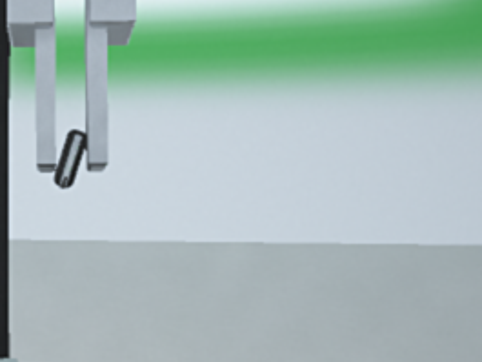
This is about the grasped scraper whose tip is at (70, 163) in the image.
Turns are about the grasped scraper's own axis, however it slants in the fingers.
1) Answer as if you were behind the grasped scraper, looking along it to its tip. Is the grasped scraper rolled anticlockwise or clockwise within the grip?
anticlockwise

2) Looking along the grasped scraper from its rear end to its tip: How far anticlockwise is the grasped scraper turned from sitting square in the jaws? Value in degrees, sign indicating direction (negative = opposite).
18

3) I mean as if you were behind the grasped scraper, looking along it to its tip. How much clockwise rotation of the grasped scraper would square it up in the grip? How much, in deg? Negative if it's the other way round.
18

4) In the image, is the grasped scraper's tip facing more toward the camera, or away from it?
toward
